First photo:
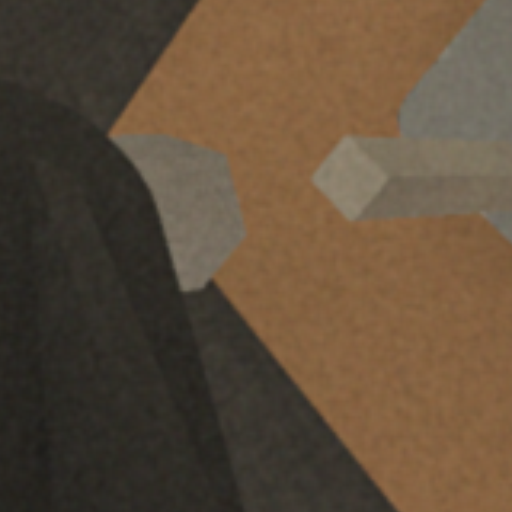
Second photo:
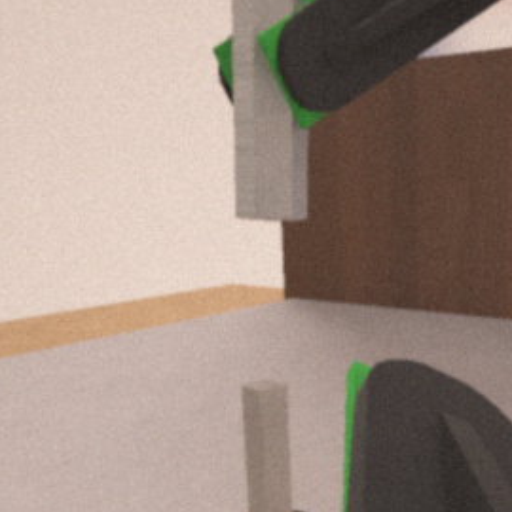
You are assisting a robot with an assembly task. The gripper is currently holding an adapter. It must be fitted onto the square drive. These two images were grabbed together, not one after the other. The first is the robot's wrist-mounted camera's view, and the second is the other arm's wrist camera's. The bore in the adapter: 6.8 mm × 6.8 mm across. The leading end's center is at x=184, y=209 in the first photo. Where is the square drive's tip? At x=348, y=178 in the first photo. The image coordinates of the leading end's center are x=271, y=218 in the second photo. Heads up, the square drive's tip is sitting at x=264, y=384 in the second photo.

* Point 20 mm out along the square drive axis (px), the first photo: x=230, y=179
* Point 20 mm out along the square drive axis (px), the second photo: x=258, y=277
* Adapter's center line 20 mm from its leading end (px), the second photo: x=270, y=100
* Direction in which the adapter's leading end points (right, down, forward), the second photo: [-0.03, 0.97, 0.26]
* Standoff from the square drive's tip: 30.1 mm
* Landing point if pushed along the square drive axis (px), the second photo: x=278, y=380
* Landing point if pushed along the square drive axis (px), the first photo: x=374, y=201
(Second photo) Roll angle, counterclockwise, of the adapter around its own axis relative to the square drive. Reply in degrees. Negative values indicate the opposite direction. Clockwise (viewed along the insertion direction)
-2
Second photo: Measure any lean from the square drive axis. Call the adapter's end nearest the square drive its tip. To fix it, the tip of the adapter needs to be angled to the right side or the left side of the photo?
It needs to be angled to the right side.
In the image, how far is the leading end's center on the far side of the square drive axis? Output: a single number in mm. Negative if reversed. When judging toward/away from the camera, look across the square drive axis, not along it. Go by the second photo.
2.2
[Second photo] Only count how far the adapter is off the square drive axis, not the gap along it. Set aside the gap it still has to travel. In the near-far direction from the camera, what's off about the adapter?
It's too far from the camera.
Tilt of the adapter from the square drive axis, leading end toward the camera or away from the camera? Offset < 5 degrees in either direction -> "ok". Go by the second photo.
ok
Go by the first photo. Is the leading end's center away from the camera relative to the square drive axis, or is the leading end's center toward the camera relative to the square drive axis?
Toward
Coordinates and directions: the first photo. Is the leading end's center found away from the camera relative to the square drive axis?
No
